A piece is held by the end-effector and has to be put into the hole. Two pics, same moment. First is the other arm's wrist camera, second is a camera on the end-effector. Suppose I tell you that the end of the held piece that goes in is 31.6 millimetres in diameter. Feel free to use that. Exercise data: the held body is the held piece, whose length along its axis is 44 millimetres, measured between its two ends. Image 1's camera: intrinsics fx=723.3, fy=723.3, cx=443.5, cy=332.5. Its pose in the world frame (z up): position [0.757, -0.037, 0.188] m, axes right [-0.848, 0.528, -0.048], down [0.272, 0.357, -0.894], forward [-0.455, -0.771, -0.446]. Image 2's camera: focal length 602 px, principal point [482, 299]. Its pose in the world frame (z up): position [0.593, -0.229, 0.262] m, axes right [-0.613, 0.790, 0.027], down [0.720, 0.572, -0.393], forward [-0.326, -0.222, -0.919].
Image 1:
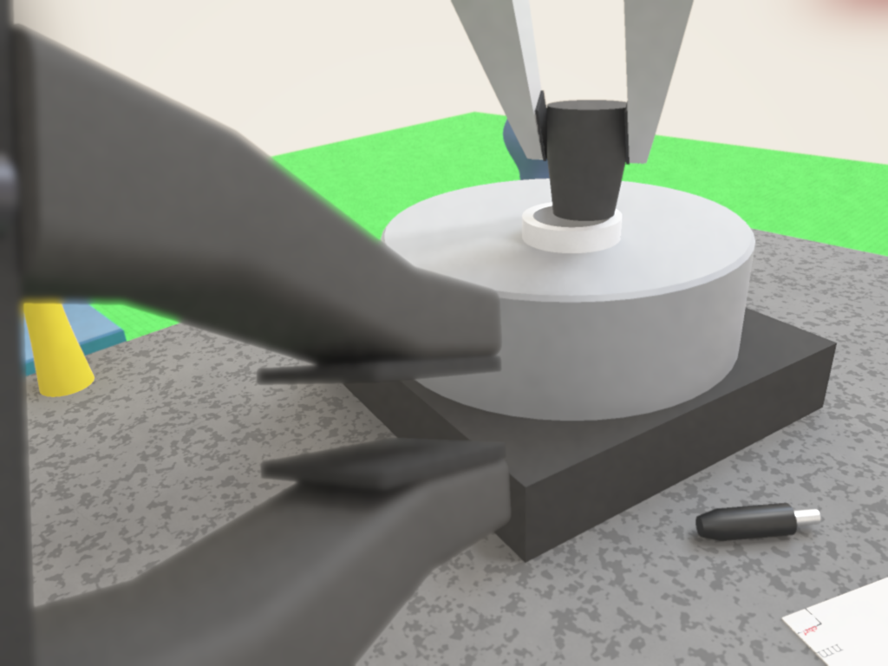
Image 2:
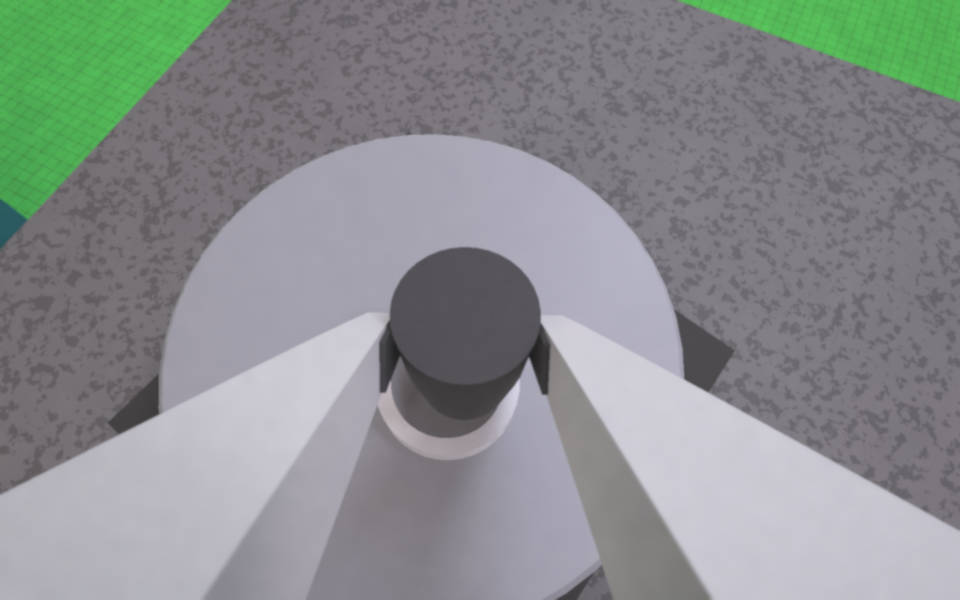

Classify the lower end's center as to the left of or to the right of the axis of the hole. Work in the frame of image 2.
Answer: right
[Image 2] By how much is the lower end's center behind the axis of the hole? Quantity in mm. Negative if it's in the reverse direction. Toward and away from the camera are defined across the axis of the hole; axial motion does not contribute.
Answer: 0.9
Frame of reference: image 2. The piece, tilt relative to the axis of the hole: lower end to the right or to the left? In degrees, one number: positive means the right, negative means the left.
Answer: -0.5
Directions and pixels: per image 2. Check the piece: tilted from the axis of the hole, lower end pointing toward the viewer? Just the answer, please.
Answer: yes
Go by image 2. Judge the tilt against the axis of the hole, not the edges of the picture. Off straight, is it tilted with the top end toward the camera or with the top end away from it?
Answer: Top away
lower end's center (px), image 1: [583, 213]
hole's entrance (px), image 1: [571, 215]
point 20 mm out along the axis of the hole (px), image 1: [573, 167]
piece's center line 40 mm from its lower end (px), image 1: [588, 114]
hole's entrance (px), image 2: [447, 381]
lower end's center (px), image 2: [464, 376]
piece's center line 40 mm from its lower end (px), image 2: [465, 319]
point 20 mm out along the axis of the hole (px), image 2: [445, 360]
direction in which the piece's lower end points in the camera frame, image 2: [-0.03, 0.44, 0.90]
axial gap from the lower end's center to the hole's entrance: 0.8 mm
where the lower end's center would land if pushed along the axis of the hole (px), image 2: [464, 377]
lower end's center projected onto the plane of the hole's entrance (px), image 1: [583, 215]
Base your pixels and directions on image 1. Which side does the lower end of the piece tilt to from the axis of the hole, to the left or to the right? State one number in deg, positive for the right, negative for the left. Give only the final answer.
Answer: -0.8
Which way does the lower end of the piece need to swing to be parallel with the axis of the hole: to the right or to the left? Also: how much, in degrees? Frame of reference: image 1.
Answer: right, 0.8°
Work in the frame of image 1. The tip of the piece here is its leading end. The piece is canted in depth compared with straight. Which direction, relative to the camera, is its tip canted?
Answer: Toward the camera
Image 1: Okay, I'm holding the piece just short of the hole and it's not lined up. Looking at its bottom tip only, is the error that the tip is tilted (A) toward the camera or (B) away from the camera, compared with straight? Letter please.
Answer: A
